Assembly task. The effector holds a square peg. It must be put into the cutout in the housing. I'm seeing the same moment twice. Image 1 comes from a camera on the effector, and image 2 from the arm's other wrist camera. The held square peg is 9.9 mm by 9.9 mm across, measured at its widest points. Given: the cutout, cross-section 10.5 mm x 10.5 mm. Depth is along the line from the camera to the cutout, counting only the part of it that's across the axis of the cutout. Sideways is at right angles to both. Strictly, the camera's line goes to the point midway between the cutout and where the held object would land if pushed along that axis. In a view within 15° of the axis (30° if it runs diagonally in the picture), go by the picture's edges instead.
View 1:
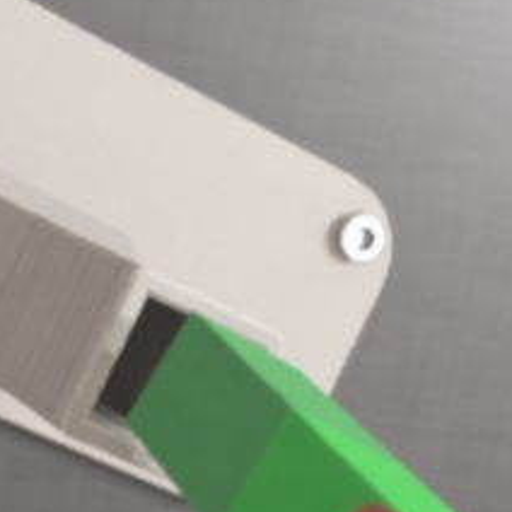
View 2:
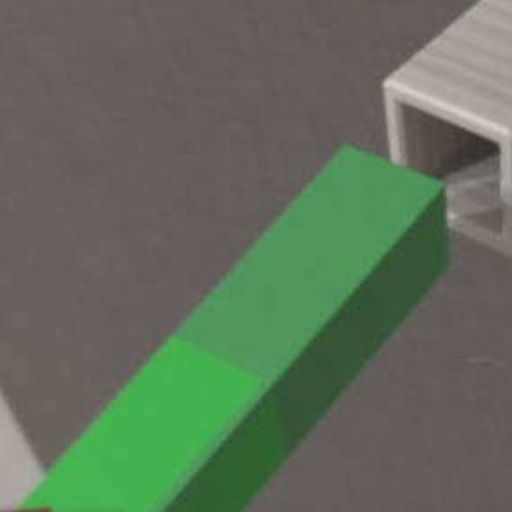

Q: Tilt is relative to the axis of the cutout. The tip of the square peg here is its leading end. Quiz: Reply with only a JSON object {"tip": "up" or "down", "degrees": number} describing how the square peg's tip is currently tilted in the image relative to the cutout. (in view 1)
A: {"tip": "up", "degrees": 7}
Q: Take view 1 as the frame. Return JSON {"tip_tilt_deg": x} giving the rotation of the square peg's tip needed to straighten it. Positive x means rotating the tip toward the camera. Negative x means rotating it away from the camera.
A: {"tip_tilt_deg": 2}
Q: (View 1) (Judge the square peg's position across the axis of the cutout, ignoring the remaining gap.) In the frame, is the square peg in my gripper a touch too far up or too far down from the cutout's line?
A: up
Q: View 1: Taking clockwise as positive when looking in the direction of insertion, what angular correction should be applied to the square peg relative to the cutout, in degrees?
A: -3°
